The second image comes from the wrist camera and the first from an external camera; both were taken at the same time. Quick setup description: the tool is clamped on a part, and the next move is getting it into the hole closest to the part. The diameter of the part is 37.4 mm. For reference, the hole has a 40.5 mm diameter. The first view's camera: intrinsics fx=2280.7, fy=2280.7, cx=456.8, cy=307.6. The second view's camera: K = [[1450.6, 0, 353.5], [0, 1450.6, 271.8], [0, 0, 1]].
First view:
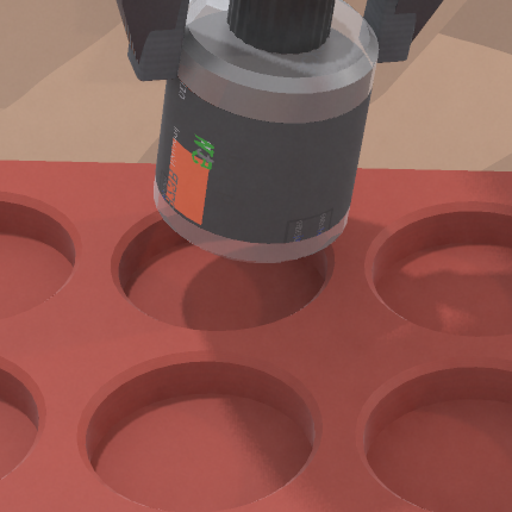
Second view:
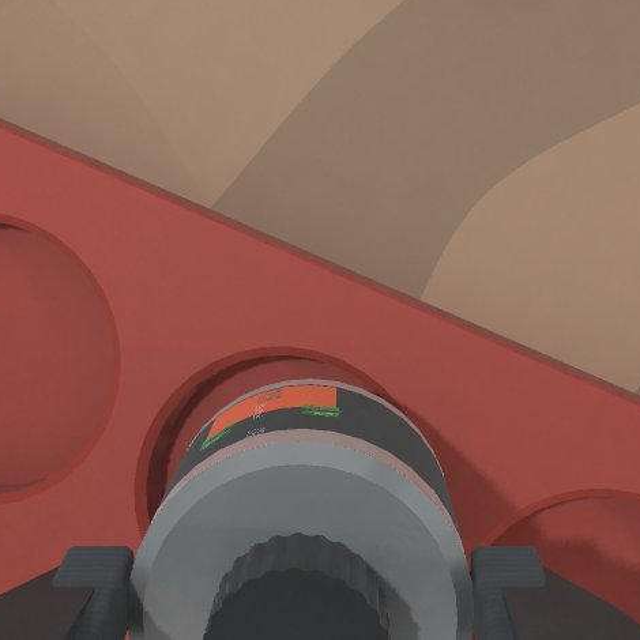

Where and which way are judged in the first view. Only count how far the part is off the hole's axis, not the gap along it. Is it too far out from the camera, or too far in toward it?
Too far out from the camera, 1.9 mm.

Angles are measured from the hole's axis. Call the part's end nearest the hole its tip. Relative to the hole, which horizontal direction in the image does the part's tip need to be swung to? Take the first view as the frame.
Right

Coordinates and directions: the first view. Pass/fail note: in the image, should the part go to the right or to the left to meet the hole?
To the left

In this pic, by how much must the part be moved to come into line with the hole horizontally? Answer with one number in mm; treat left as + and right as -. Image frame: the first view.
+5.6 mm
